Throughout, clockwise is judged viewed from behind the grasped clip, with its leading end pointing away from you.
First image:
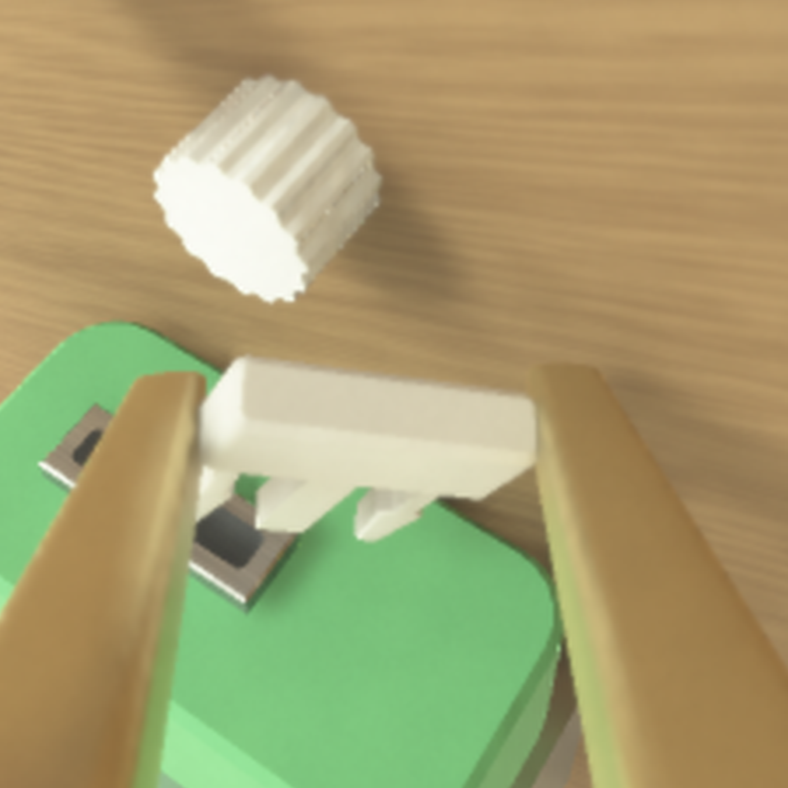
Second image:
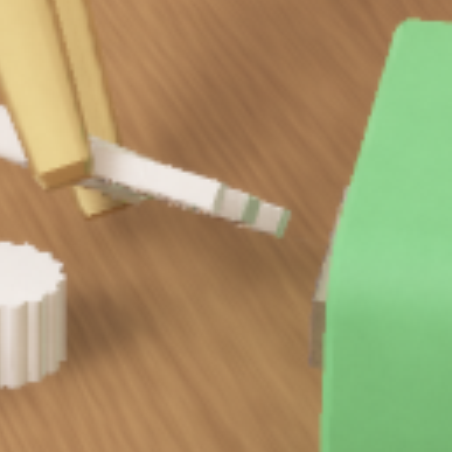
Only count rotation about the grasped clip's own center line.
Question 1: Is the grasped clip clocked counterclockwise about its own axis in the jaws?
No
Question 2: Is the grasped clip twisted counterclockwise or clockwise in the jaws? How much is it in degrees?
Clockwise, 2 degrees
